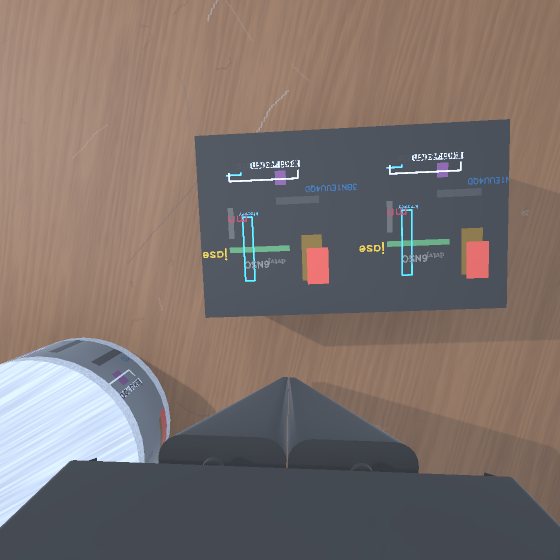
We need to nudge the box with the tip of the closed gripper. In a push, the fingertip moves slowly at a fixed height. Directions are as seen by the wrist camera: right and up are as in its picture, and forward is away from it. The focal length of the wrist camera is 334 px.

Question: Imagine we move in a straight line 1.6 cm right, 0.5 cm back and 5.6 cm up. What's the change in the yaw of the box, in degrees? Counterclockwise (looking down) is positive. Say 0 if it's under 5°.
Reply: 0

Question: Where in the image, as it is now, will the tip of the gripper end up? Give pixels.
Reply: [324, 266]

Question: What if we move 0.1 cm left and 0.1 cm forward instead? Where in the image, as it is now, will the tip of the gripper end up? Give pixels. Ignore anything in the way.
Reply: [286, 388]
